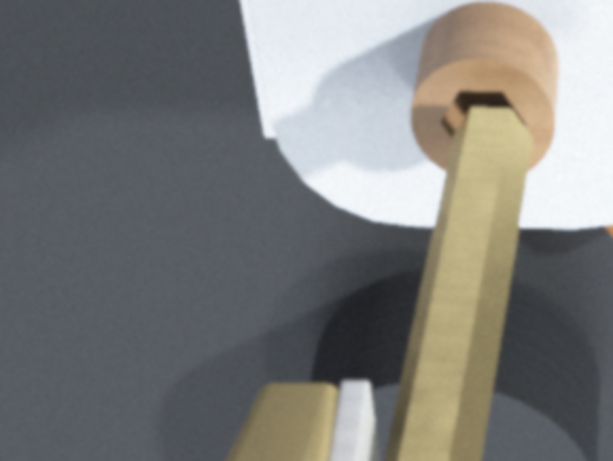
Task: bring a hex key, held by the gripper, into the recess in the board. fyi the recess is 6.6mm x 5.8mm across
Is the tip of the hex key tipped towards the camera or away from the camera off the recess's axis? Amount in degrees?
towards, 3 degrees
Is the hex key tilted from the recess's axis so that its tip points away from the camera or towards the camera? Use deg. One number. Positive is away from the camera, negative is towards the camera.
-3
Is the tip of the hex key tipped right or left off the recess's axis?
right
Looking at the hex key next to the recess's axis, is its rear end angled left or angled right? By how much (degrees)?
left, 2 degrees
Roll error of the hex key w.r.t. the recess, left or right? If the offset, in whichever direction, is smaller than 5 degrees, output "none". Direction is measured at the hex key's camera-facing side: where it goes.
none
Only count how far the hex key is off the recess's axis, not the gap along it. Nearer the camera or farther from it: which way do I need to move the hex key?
Farther from it.
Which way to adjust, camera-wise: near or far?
Far.
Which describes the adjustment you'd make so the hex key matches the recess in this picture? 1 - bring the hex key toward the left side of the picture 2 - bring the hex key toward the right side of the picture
1
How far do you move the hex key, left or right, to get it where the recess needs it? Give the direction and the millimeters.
0.9 mm left
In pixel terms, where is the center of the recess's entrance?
(482, 123)
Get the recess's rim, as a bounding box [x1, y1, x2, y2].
[442, 90, 523, 154]
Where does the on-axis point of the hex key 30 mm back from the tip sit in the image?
(439, 423)
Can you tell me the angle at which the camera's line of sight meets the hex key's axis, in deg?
37 degrees
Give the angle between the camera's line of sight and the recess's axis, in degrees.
34 degrees
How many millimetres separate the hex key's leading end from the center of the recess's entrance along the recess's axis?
3.5 mm
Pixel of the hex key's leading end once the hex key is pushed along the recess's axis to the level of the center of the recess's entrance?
(497, 107)
